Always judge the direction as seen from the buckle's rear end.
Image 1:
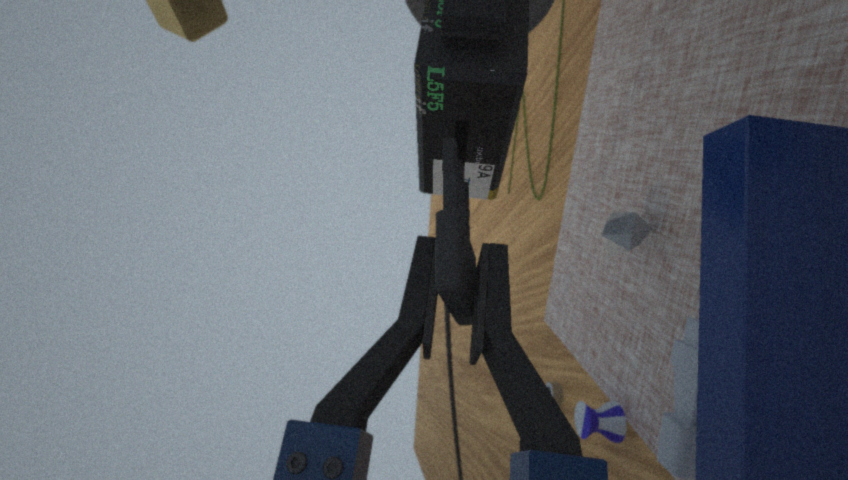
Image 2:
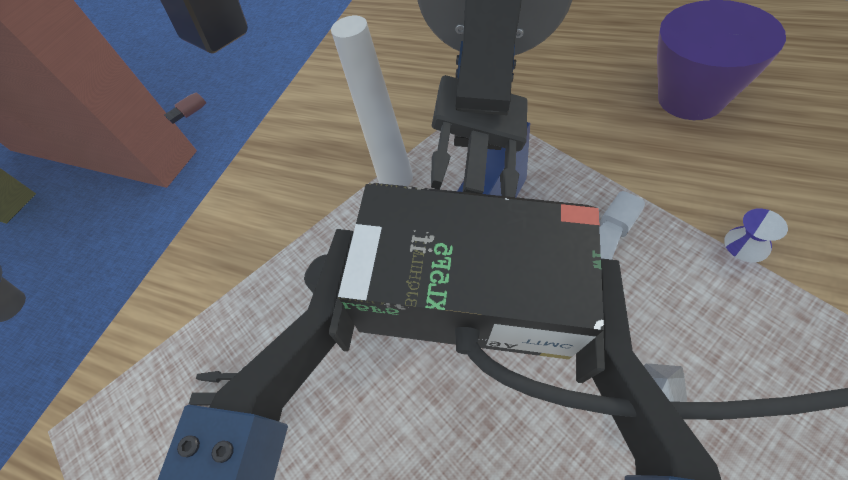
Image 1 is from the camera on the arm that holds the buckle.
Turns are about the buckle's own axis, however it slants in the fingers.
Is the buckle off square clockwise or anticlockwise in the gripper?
Anticlockwise
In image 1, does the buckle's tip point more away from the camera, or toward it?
Away
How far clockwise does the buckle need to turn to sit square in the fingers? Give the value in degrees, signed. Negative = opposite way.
13
